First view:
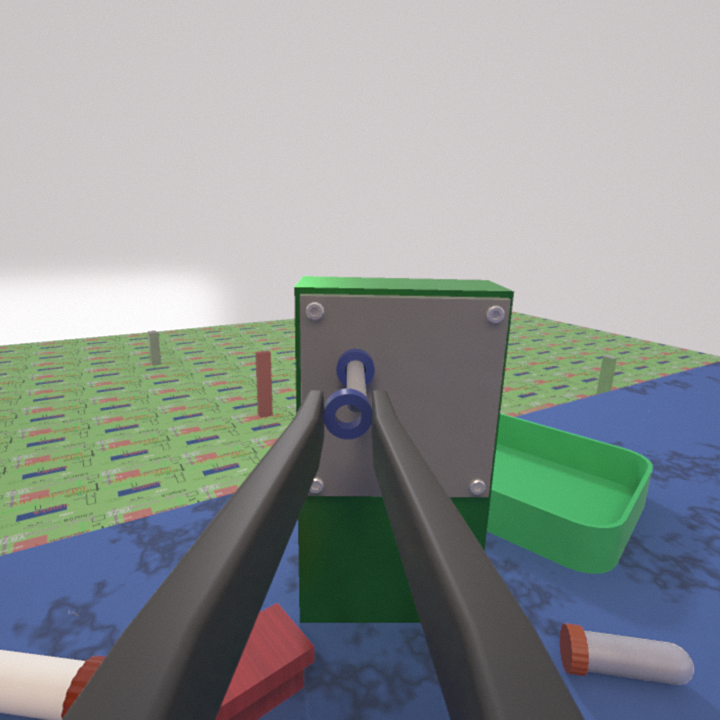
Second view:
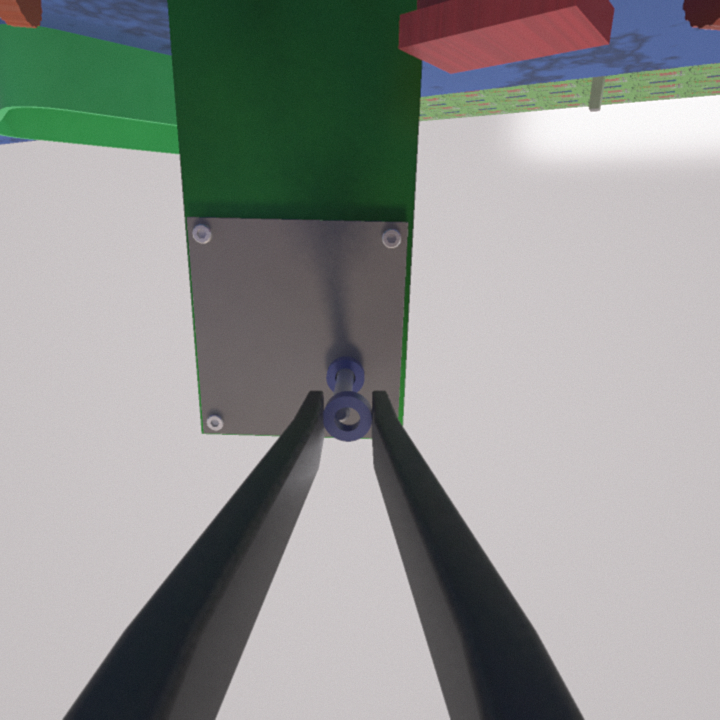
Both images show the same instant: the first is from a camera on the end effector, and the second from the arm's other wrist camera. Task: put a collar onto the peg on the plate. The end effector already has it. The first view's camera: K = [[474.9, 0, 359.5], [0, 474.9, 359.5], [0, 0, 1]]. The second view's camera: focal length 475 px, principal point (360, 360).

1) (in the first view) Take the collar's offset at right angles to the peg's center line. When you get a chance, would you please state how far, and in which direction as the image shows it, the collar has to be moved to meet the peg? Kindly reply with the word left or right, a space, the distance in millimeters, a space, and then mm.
right 2.8 mm
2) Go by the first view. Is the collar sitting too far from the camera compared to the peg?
Yes
